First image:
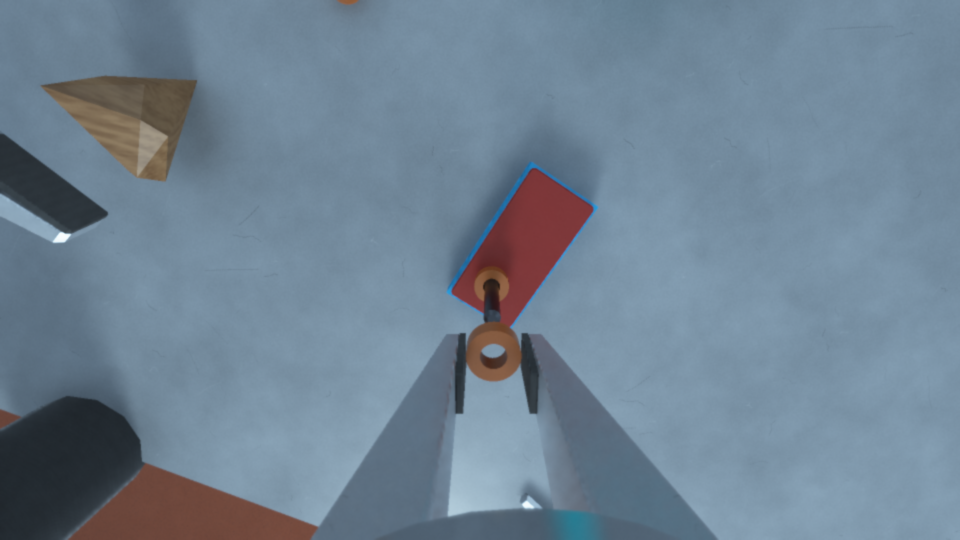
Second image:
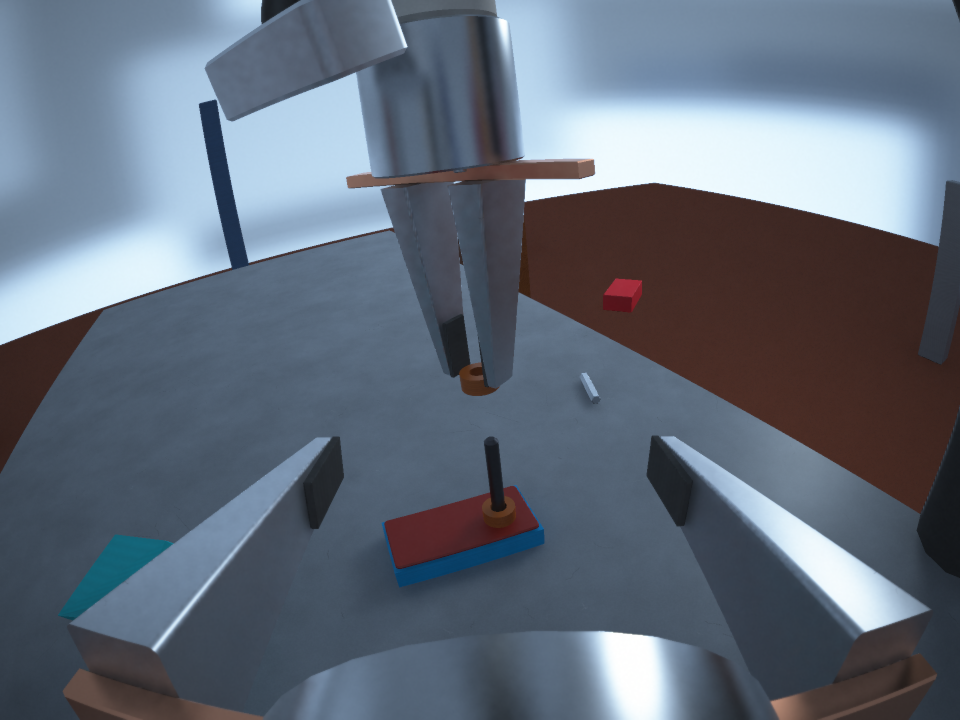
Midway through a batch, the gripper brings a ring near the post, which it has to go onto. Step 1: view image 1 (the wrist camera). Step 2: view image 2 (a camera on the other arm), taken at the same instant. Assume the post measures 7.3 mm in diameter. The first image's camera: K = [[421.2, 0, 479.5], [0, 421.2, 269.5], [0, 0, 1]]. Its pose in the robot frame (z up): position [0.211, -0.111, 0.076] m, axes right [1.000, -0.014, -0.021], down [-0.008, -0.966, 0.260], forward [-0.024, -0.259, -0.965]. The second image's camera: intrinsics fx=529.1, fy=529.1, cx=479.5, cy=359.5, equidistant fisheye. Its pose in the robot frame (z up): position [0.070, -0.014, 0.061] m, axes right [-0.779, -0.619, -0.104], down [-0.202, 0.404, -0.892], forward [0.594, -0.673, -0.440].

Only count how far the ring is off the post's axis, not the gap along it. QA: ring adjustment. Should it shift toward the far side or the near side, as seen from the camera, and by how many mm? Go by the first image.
Far side, 2.6 mm
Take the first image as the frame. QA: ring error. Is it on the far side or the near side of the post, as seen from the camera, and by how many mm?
Near side, 2.6 mm
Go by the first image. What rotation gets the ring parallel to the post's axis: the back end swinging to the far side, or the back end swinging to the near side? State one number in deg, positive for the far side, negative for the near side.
-0.1
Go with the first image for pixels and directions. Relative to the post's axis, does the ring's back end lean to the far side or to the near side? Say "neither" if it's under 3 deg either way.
neither
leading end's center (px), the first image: (492, 345)
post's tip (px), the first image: (492, 319)
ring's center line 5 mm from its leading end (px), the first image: (493, 352)
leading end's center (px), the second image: (480, 386)
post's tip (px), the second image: (490, 438)
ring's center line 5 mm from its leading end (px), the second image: (479, 377)
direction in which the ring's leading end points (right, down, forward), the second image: [0.12, 0.90, 0.43]
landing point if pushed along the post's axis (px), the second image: (487, 441)
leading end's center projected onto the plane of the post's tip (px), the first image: (492, 313)
